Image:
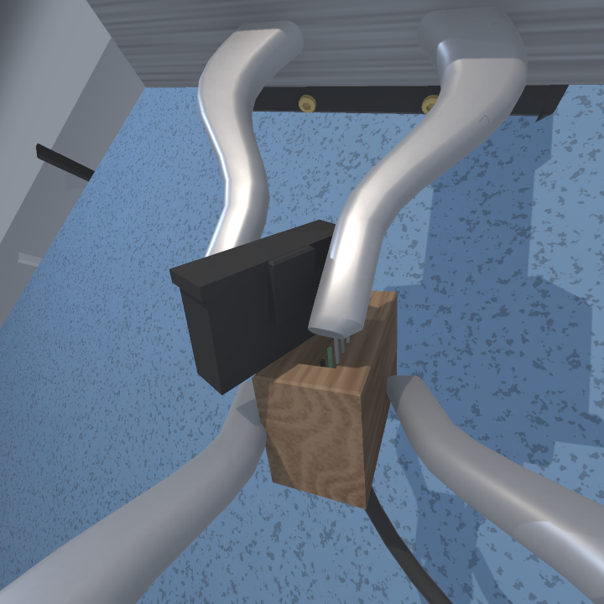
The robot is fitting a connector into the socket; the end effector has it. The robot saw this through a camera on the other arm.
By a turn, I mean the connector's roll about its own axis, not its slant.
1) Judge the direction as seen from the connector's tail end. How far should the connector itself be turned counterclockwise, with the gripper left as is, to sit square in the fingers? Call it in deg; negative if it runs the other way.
24
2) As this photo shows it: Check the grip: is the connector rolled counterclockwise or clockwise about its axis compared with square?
clockwise
